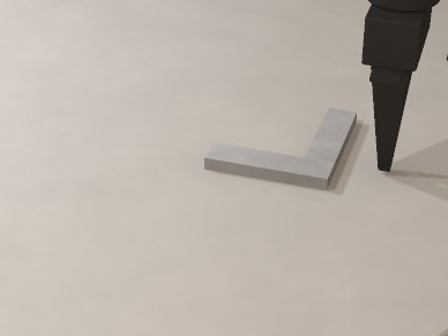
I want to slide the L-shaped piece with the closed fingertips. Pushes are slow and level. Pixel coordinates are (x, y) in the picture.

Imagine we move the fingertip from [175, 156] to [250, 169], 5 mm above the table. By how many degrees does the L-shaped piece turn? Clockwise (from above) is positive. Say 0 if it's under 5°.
-13
